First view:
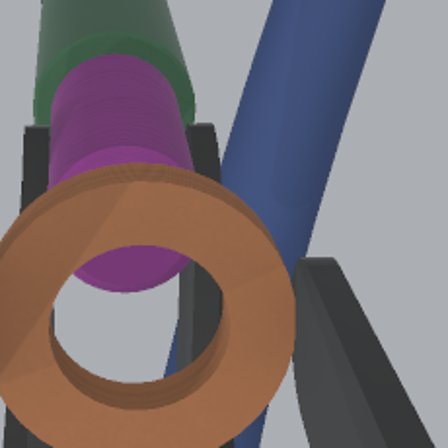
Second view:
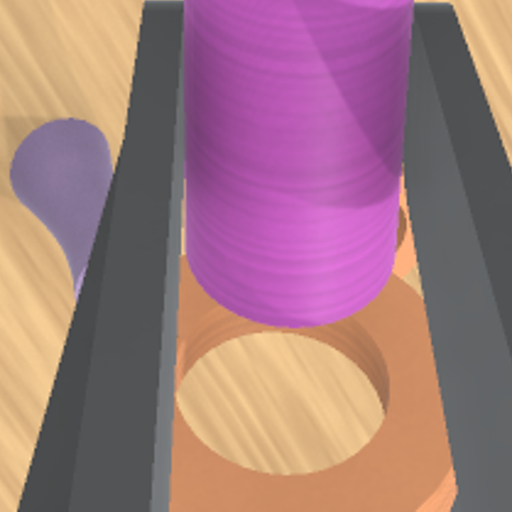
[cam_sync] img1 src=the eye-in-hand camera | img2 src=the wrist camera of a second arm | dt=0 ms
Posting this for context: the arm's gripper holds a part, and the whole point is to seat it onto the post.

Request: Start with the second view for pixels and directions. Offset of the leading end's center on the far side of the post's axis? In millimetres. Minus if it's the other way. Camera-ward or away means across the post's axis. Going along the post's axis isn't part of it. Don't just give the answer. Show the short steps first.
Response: The second view: leading end at [281, 377], post at [289, 257]
The first view: leading end at [136, 304], post at [126, 227]
Let g be the gap along the axis, d the offset away from the second view's camera, and s the offset to the right in the second view
s ≈ -0.4 mm
In the second view it looks 10.4 mm out along the axis: 0.69 g - 0.73 d = 10.4
In the first view it looks 8.7 mm out along the axis: 0.42 g - 0.91 d - 0.03 s = 8.7
Solving: g = 9.7 mm, d = -5.1 mm
Answer: -5.1
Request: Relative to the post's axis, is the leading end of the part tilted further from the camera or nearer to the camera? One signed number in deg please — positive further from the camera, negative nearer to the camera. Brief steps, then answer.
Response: Leading end at [281, 377]
10 mm back along its center line: [276, 452]
If it were straight, that would be at [278, 451]
The difference has a component of 1.1 px nearer to the camera
At about 9.34 px/mm, that's 1.1 / 9.34 = 0.1 mm
Its back end leans asin(0.1 / 10) = 1° that way, so its leading end points further from the camera
Answer: 1
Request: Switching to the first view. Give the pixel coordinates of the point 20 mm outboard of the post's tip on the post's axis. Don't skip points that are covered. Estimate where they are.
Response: [134, 307]
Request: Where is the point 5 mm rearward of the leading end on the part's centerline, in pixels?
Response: [139, 326]
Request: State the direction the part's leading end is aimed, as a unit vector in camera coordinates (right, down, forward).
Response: [-0.03, -0.22, 0.98]
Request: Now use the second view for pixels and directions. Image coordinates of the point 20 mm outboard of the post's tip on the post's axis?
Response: [284, 407]
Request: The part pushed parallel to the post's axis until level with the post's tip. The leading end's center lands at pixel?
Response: [283, 300]
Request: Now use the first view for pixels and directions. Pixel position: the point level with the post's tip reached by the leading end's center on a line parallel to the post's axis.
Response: [131, 265]
